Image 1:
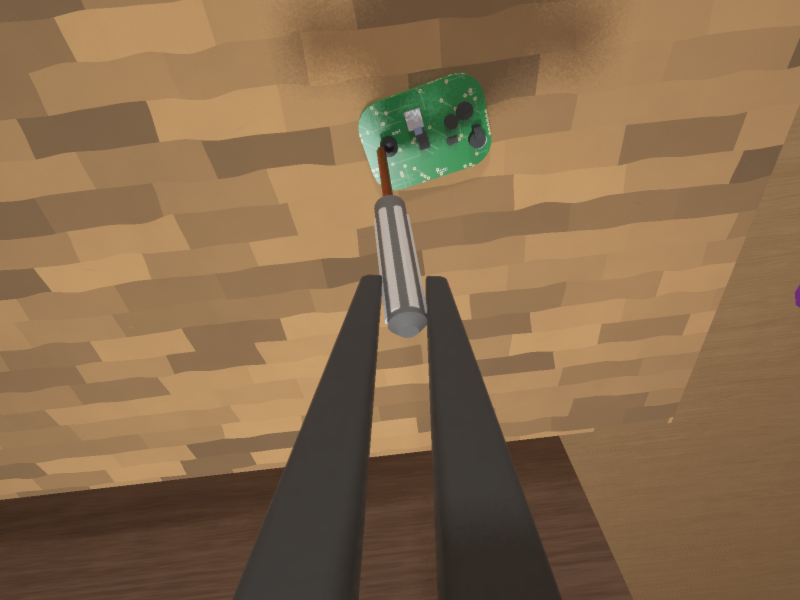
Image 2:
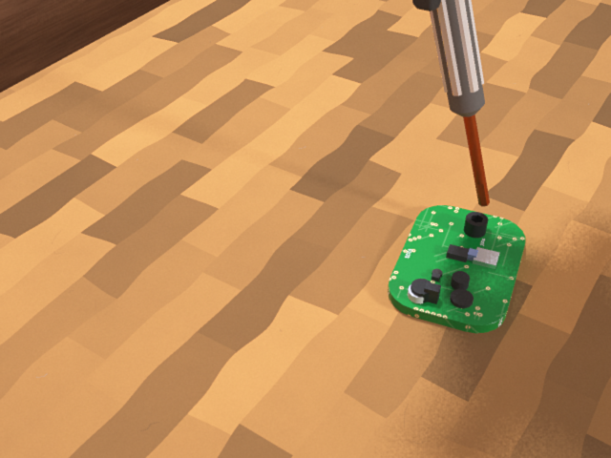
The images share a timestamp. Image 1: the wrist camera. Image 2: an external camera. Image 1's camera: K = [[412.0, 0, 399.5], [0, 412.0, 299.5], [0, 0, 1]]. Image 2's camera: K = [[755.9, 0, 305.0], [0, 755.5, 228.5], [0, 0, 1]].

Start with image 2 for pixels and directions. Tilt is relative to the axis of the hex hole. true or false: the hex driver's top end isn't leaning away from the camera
false

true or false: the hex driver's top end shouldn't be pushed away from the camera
true

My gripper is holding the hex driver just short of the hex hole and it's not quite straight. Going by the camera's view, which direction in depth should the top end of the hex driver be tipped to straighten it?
Toward the camera

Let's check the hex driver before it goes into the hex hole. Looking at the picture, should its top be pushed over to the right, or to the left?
Right

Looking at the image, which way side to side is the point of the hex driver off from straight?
Right

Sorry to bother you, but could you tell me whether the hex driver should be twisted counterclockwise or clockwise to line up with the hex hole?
Counterclockwise

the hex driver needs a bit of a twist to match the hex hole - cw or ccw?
ccw

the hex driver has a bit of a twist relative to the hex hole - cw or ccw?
cw

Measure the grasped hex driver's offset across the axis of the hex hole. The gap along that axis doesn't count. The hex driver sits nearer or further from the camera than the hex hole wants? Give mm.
Further, 3.4 mm.

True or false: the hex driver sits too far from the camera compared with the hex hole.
True

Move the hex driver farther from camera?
No

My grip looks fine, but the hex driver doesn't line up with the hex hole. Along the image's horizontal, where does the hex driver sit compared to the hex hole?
To the right of it.

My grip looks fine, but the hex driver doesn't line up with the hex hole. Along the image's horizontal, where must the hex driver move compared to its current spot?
To the left of it.

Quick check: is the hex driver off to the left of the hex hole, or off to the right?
It's off to the right.
